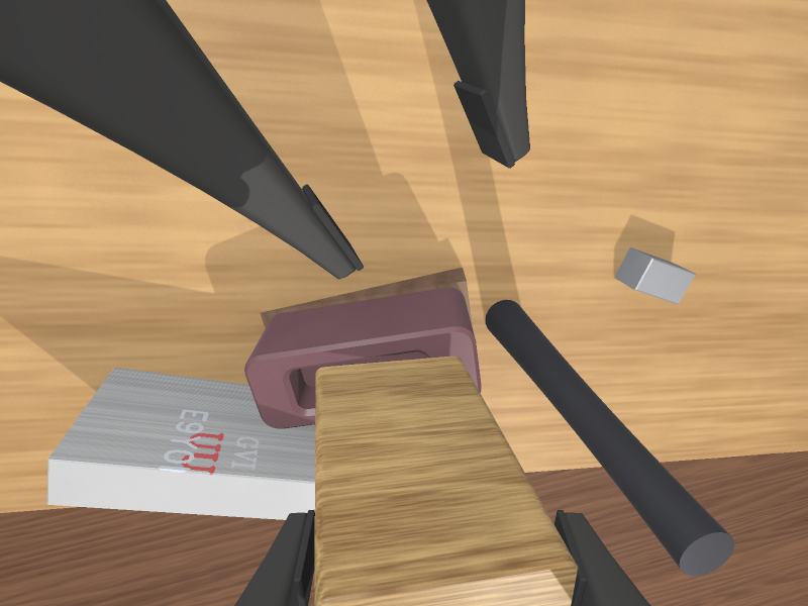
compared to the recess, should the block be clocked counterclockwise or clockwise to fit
counterclockwise

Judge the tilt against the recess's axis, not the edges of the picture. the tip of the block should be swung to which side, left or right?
right

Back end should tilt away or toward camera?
away

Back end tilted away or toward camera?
toward

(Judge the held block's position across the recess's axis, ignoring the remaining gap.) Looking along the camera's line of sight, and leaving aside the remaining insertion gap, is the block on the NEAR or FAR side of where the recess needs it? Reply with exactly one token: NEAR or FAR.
NEAR

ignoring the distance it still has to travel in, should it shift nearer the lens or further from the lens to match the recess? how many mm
further from the lens, 10.3 mm

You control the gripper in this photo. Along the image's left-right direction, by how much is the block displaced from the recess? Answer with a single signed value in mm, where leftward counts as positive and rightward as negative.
-11.1 mm
